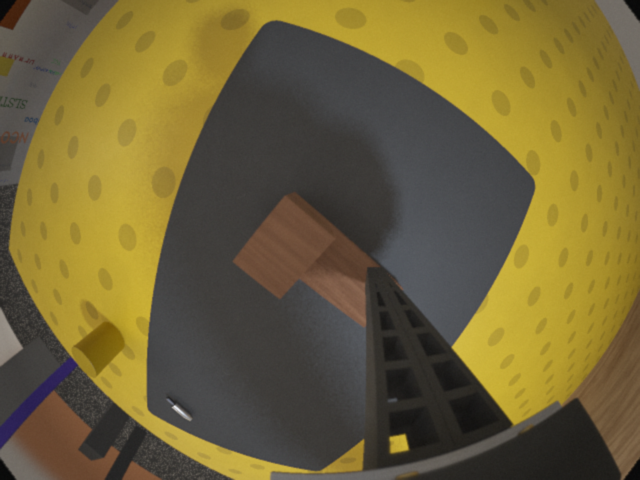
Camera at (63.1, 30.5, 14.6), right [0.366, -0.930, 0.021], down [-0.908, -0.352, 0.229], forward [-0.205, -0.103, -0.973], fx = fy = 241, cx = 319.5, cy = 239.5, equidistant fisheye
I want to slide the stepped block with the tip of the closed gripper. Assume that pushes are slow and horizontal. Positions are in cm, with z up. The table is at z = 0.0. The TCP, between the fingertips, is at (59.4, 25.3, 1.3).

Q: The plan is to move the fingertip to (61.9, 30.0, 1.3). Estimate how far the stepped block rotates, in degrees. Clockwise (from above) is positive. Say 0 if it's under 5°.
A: -25
